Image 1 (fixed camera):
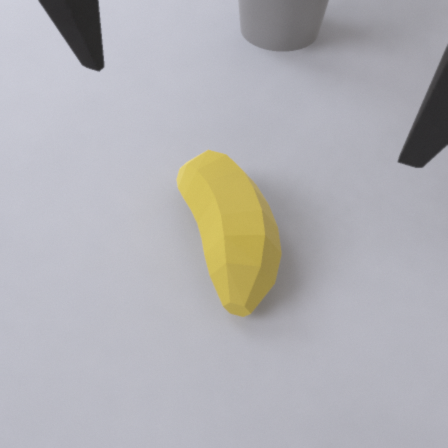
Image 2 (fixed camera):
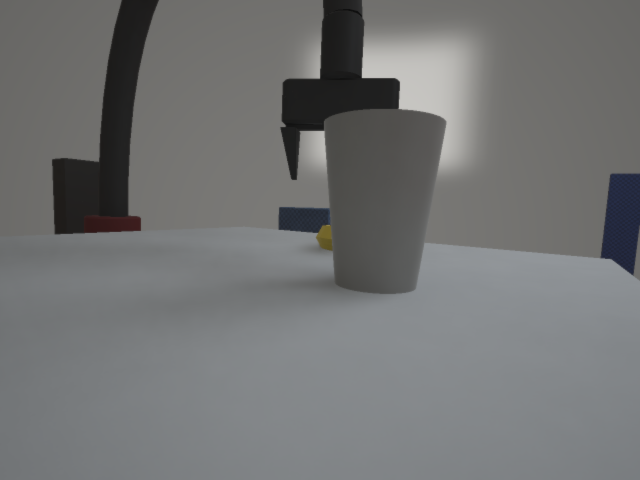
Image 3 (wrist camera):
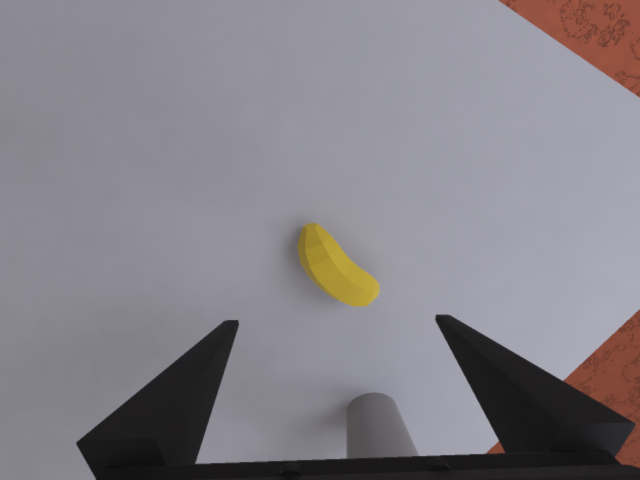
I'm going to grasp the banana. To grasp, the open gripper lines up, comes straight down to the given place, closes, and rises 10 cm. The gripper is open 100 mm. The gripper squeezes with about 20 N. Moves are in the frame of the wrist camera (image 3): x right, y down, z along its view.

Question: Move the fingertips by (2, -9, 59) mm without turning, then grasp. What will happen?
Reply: It slips out of the fingers as they lift.

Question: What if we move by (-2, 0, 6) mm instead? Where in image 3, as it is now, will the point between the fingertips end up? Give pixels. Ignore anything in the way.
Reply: (332, 315)

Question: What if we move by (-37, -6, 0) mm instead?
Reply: (264, 308)
